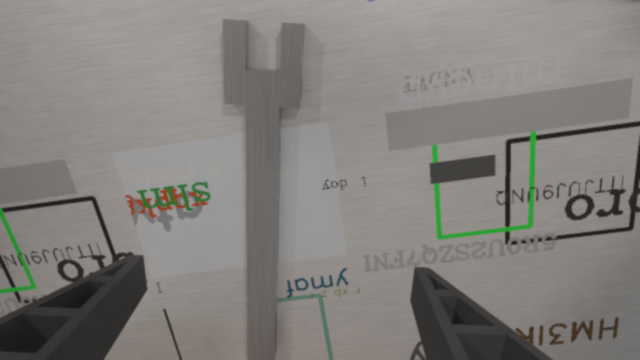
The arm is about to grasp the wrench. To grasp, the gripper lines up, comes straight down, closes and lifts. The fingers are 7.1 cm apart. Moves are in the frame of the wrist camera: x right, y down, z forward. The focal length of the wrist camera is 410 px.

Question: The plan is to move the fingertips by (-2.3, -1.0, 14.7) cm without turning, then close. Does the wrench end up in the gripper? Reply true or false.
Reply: true

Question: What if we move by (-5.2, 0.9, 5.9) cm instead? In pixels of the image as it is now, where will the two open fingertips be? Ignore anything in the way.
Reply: (80, 262) and (253, 270)

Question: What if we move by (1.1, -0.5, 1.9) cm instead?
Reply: (205, 242) and (432, 251)

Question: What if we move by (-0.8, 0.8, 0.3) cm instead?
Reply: (118, 299) and (378, 310)

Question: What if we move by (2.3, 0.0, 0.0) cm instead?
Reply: (233, 272) and (500, 283)

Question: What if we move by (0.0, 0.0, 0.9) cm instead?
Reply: (159, 265) and (405, 275)

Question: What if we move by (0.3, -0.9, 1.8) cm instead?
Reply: (178, 230) and (408, 240)

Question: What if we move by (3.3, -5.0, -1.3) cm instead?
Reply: (261, 73) and (564, 85)

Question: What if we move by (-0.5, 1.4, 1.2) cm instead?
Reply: (145, 310) and (385, 320)
